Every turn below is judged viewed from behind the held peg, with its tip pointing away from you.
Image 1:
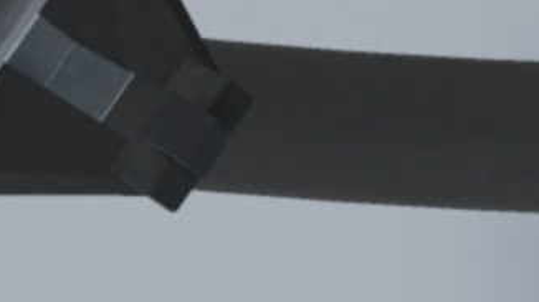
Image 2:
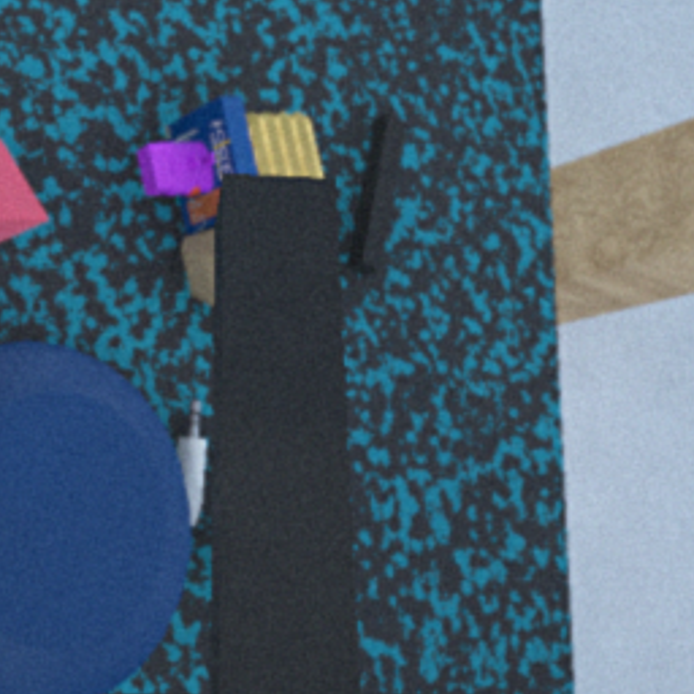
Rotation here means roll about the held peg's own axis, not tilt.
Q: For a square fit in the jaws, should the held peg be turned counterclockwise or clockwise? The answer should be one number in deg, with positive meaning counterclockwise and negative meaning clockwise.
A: +1
